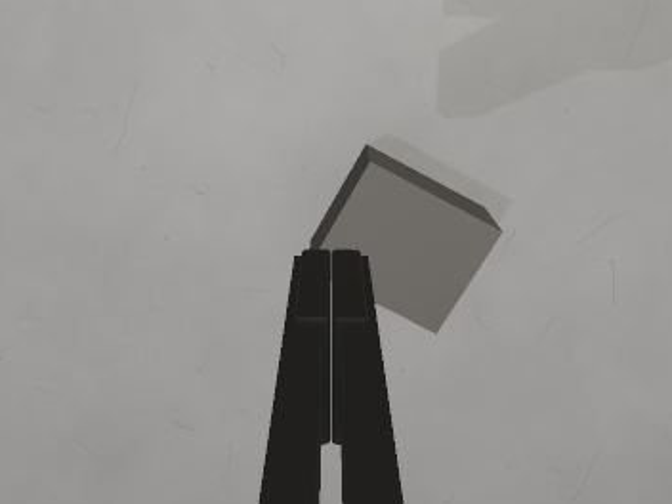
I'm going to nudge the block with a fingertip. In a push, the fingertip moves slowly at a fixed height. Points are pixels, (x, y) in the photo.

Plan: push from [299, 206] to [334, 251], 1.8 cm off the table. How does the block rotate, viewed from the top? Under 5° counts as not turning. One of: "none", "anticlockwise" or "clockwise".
anticlockwise
